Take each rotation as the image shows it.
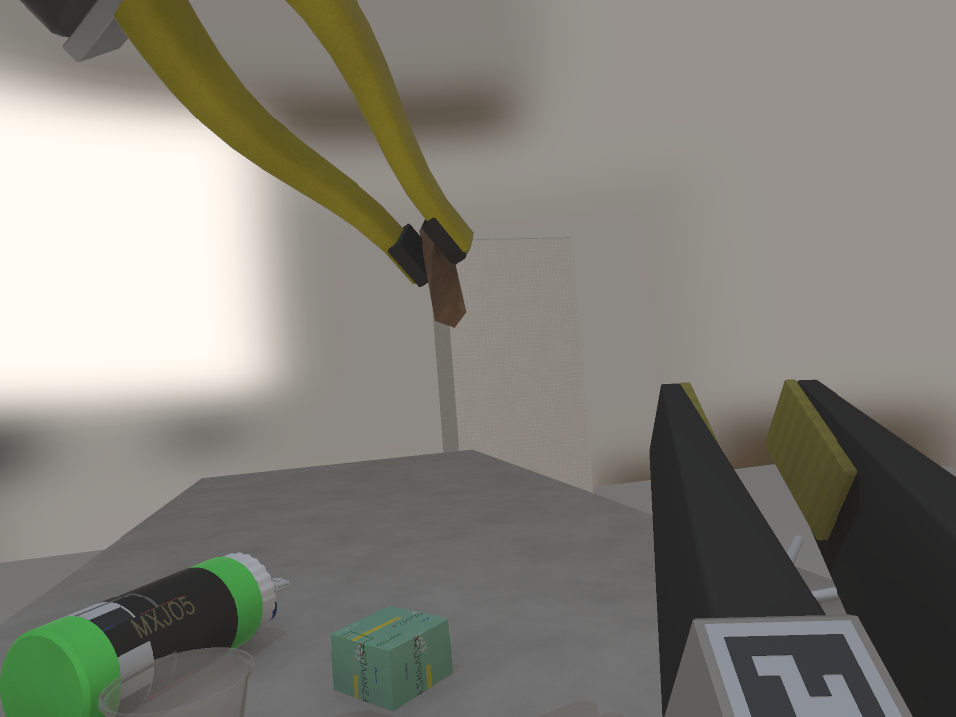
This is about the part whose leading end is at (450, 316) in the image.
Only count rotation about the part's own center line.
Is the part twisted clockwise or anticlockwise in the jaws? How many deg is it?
19° anticlockwise
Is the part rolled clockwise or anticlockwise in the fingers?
anticlockwise
